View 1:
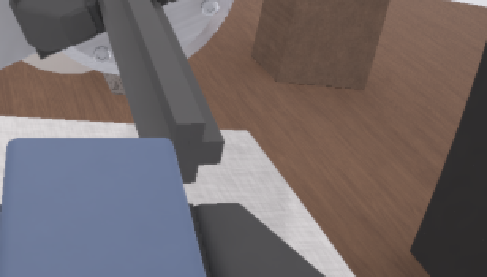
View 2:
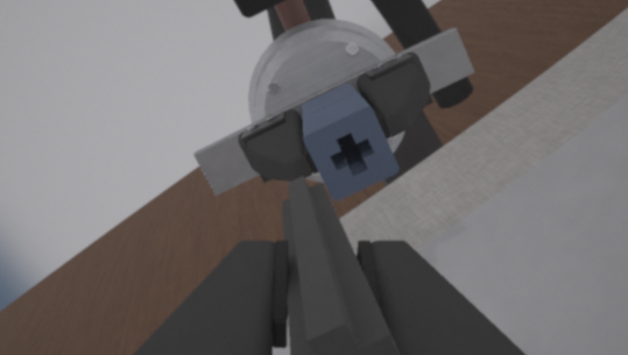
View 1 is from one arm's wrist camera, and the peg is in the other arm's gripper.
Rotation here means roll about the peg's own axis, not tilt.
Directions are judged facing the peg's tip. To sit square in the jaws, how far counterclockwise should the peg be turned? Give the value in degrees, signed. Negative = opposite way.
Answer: 27

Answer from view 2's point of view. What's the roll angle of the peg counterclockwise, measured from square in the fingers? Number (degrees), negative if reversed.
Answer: 27

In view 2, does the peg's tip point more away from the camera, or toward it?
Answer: Away
